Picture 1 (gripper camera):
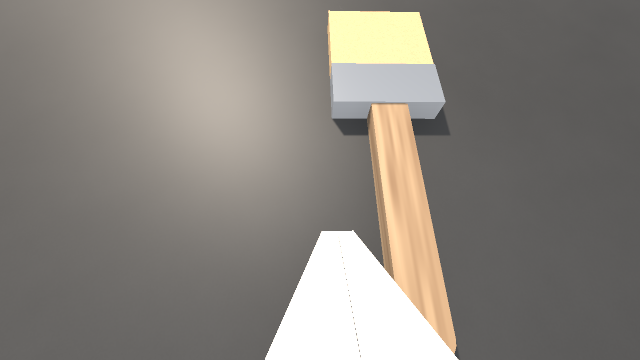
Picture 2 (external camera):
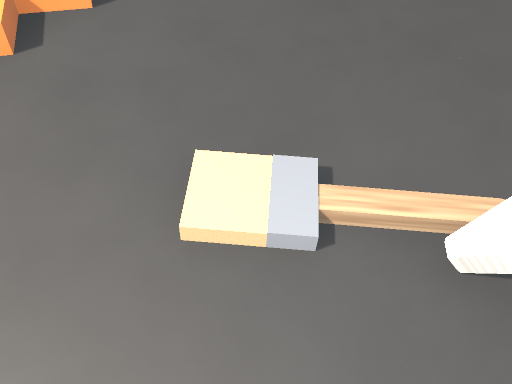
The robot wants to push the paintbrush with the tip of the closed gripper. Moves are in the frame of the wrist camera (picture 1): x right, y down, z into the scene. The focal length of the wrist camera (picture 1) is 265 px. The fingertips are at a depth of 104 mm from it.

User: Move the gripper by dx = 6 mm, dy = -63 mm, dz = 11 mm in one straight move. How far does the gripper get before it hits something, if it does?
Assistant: All the way

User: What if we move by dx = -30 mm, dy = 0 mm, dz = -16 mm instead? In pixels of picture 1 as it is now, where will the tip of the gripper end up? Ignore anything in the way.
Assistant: (250, 257)

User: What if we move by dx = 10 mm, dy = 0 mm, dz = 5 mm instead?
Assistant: (360, 242)

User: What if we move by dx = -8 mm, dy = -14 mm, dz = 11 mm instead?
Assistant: (316, 208)

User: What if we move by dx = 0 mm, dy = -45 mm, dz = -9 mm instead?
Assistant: (338, 125)
